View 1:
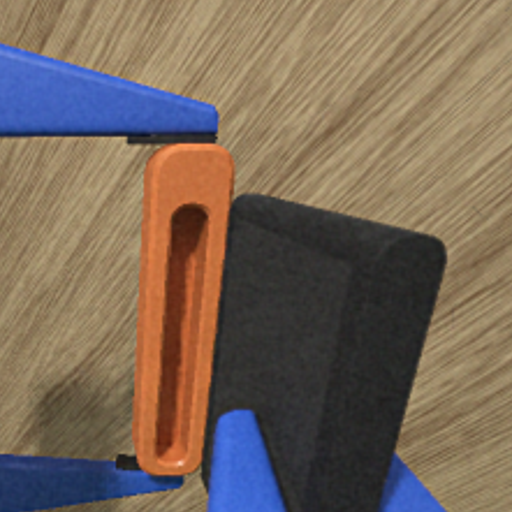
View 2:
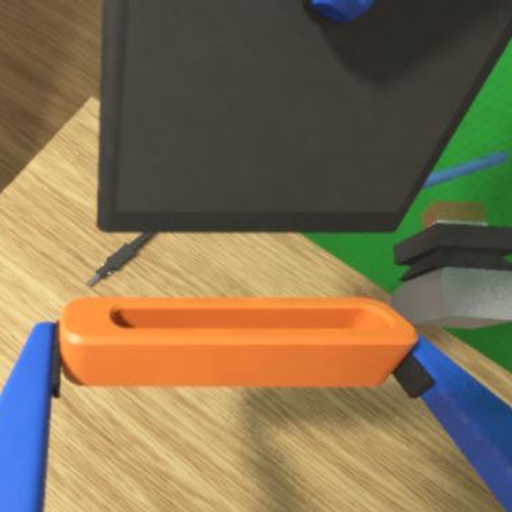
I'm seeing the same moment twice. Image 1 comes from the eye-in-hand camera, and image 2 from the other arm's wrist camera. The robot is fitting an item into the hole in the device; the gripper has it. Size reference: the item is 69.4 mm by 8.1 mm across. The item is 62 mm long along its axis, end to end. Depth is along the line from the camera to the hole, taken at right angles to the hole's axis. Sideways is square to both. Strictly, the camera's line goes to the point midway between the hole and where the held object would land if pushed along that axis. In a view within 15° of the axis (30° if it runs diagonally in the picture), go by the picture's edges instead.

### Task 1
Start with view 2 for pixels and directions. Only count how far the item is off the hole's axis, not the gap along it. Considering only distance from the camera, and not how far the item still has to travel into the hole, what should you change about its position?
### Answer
Move it closer to the camera

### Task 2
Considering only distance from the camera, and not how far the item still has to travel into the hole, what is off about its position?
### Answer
It is too far from the camera

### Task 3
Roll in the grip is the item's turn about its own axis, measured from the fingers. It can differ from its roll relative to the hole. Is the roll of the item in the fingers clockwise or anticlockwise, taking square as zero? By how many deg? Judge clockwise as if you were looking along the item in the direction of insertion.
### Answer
0°

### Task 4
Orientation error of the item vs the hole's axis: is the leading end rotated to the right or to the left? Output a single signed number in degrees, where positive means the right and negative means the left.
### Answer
0

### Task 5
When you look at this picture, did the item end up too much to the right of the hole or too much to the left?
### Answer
left

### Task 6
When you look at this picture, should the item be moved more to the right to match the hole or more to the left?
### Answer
right
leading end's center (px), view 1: (230, 355)
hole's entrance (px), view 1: (181, 348)
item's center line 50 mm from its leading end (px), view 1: (315, 462)
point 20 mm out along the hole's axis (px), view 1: (197, 375)
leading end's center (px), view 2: (243, 226)
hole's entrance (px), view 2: (249, 315)
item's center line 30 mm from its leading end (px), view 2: (292, 65)
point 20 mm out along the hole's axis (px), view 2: (277, 242)
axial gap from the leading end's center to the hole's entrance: 20.8 mm
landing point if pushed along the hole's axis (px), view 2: (221, 300)
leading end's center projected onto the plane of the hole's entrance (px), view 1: (209, 330)

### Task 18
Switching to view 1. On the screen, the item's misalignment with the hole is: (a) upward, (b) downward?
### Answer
(a) upward

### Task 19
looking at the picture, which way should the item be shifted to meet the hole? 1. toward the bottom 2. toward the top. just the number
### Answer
1
